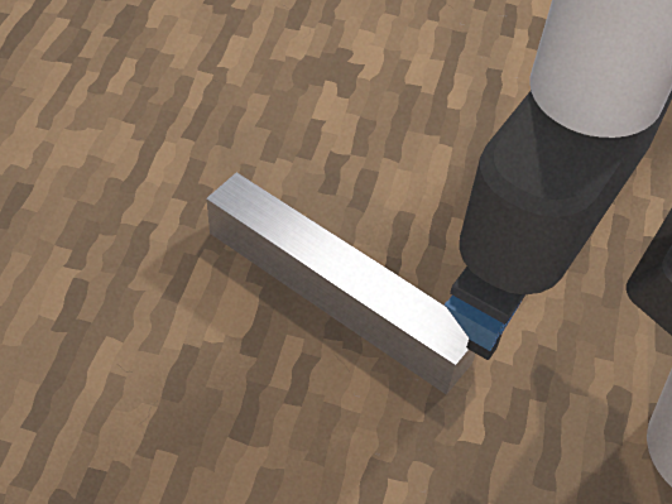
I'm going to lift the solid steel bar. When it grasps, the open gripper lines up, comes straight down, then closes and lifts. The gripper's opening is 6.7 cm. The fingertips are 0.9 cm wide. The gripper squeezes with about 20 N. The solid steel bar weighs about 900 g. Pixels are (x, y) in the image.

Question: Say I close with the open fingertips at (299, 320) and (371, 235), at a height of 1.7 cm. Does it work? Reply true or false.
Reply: true
